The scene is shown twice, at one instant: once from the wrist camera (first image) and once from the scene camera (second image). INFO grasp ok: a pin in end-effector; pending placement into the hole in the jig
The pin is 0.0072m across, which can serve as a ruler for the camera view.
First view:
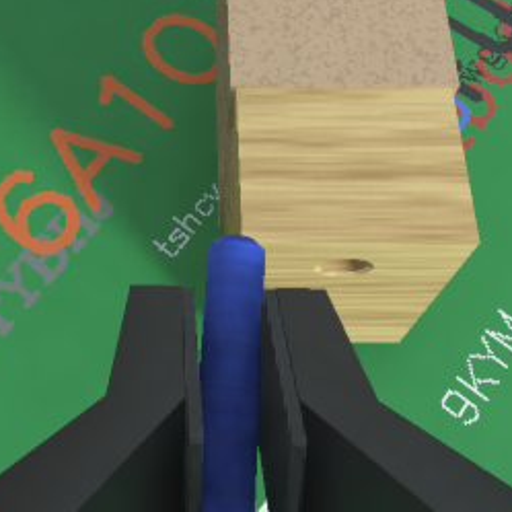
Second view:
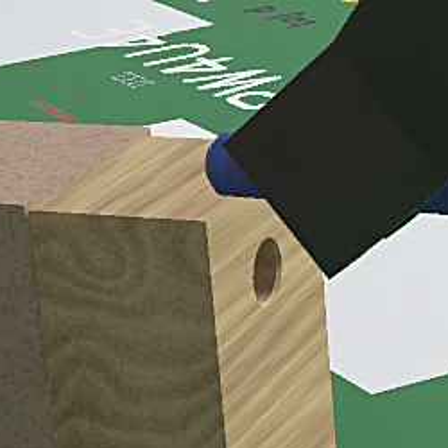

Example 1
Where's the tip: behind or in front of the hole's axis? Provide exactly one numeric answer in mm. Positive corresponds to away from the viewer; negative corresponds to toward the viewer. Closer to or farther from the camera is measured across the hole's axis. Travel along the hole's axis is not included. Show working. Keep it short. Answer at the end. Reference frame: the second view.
The second view: tip at [215, 162], hole at [267, 272]
The first view: tip at [237, 240], hole at [343, 267]
Let g be the gap along the axis, d the offset away from the second view's camera, and s the offset downward in the second view
s ≈ -12.4 mm
In the second view it looks -6.8 mm out along the axis: 0.91 g + 0.41 d + 0.01 s = -6.8
In the first view it looks -13.0 mm across the axis (right is positive): 0.88 d - 0.48 s = -13.0
Solving: g = 2.4 mm, d = -21.5 mm
Answer: -21.5
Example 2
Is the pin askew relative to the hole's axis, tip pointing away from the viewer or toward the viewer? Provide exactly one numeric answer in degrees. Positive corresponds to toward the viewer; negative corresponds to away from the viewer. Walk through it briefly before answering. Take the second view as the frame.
Tip at [215, 162]
10 mm back along its center line: [292, 168]
If it were straight, that would be at [296, 167]
The difference has a component of 3.1 px toward the viewer
At about 3.6 px/mm, that's 3.1 / 3.6 = 0.9 mm
Its back end leans asin(0.9 / 10) = 5° that way, so its tip points away from the viewer
Answer: -5
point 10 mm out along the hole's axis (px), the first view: [350, 338]
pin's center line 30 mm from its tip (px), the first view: [222, 503]
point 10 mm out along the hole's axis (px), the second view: [343, 277]
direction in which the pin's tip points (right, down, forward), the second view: [-0.87, -0.13, 0.47]
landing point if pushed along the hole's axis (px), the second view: [196, 161]
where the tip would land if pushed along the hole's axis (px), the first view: [236, 222]
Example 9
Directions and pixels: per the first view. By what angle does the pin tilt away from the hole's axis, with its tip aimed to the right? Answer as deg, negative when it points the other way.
5
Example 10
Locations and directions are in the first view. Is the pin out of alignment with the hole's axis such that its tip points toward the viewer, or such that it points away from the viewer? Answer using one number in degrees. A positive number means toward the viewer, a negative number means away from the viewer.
-1
